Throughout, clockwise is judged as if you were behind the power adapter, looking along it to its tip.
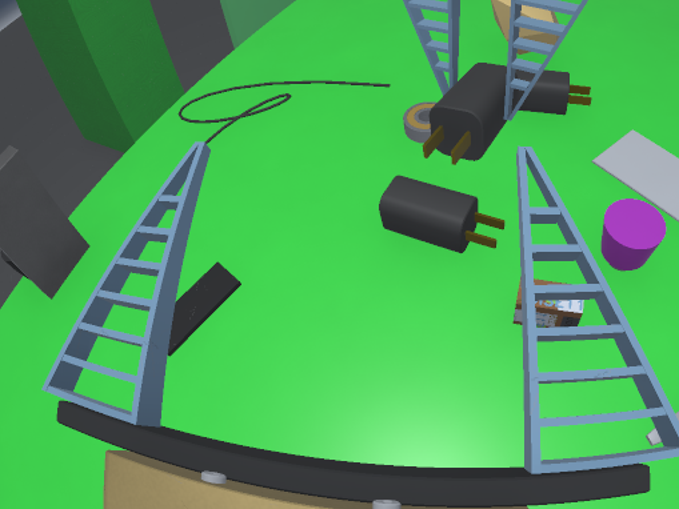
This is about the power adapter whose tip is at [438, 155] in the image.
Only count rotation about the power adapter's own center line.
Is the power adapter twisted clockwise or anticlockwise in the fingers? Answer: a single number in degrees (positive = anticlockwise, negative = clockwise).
-5
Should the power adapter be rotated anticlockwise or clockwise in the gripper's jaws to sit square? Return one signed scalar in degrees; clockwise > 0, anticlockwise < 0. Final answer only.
-5
